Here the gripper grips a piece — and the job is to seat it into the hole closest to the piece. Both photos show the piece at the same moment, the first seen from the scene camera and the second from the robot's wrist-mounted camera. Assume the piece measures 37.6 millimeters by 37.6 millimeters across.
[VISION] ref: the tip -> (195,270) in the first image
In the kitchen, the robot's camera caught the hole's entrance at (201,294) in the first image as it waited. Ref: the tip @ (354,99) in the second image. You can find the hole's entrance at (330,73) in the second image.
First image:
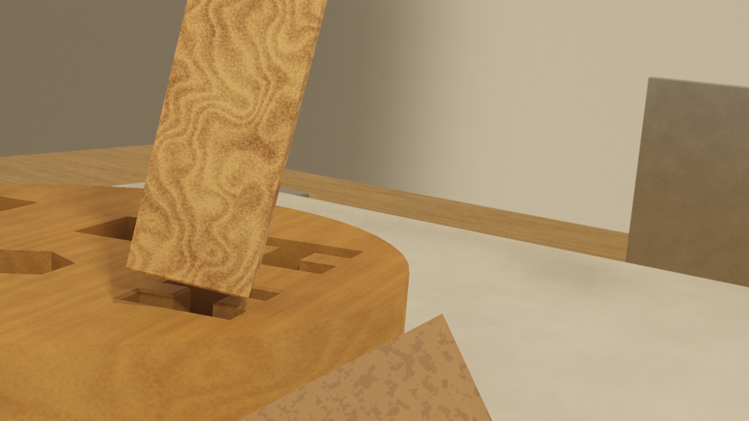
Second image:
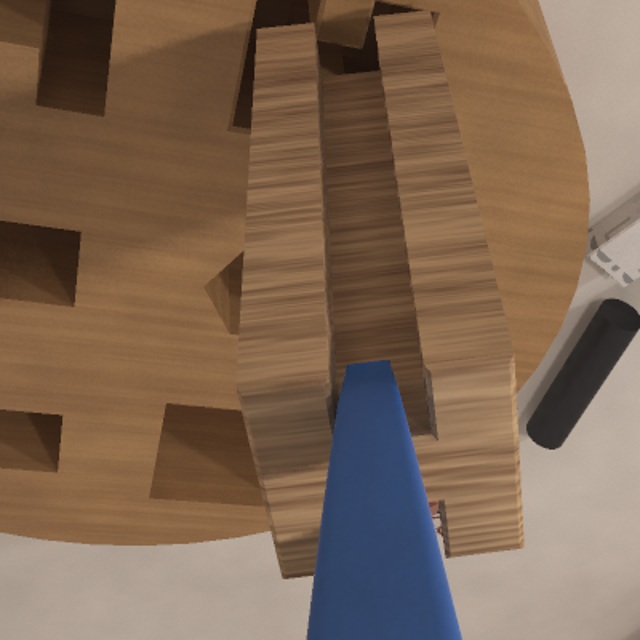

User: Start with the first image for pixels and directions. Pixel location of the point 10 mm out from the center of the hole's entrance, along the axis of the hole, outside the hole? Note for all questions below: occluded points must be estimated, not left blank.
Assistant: (203,264)
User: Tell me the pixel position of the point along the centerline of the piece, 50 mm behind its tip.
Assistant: (232,118)
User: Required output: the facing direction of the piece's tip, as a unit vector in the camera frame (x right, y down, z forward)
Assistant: [-0.25, 0.95, 0.16]
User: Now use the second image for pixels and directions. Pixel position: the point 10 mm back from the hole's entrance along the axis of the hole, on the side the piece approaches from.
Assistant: (333,98)
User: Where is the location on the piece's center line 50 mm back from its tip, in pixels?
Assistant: (365,207)
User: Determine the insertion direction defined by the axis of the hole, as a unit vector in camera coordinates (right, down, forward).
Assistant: [-0.14, -0.75, 0.64]
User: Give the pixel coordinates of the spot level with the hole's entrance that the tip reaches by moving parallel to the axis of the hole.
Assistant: (351,77)
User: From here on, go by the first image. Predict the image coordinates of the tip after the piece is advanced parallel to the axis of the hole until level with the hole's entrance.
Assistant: (194,297)
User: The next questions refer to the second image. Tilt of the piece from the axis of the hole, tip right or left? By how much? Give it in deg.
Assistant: Right, 1 degree
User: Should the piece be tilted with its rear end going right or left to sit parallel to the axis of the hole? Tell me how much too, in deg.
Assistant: Right, 1 degree
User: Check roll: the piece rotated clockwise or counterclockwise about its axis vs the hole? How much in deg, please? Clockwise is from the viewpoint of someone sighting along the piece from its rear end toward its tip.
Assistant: Counterclockwise, 20 degrees
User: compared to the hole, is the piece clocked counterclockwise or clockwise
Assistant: counterclockwise
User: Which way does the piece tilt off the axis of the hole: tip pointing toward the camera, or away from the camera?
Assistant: Away
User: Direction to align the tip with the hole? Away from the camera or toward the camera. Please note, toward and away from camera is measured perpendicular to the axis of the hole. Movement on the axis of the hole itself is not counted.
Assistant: Toward
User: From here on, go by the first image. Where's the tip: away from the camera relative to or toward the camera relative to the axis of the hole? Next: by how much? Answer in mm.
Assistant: Toward, 4.4 mm
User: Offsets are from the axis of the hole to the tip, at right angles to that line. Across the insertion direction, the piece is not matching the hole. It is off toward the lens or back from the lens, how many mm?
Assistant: Toward the lens, 4.4 mm.
